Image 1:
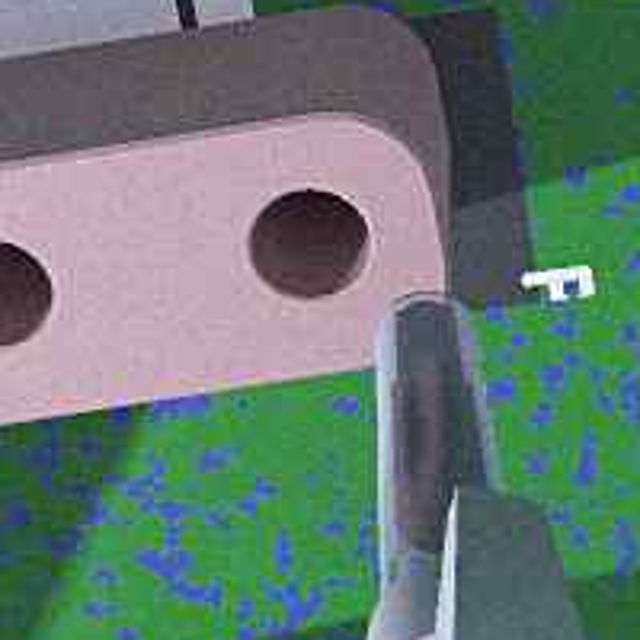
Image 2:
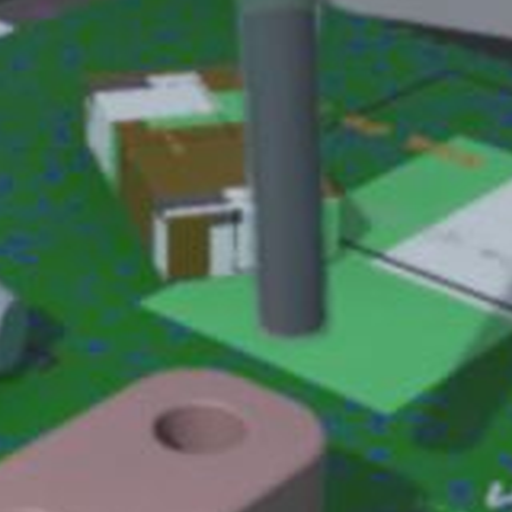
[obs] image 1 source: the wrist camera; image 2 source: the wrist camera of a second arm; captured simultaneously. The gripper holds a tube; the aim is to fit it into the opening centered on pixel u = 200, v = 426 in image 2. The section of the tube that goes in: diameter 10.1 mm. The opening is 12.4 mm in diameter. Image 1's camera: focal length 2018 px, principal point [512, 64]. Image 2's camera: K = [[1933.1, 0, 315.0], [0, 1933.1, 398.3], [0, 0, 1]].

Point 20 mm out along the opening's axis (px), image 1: [299, 337]
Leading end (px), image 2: [293, 331]
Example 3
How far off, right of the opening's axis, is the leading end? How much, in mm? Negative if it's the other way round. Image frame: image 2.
11.8
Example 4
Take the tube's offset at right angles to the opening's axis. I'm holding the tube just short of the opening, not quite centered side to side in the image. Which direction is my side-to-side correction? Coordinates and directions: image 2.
Leftward.
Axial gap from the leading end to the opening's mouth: 12.0 mm
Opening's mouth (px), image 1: [311, 245]
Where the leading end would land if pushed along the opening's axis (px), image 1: [426, 282]
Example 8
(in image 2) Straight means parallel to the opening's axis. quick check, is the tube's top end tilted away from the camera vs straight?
yes
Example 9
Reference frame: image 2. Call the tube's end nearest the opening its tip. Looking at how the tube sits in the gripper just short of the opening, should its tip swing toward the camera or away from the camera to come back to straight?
Its tip should swing 8° away from the camera.
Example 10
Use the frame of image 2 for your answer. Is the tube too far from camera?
Yes
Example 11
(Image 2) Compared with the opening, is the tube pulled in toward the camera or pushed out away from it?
Pushed out
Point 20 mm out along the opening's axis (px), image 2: [202, 292]
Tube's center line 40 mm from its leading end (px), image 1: [441, 497]
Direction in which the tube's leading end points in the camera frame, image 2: [0.04, 0.92, 0.39]
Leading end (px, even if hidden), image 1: [426, 336]
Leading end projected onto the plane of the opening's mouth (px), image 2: [289, 409]
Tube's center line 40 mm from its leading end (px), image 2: [278, 27]
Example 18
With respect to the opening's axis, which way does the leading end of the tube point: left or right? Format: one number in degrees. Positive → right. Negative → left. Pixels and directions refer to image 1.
-1
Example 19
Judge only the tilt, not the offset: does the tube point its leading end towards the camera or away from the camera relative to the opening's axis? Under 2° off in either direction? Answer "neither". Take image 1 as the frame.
Away
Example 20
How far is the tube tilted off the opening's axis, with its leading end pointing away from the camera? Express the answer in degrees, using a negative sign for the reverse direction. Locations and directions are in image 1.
10
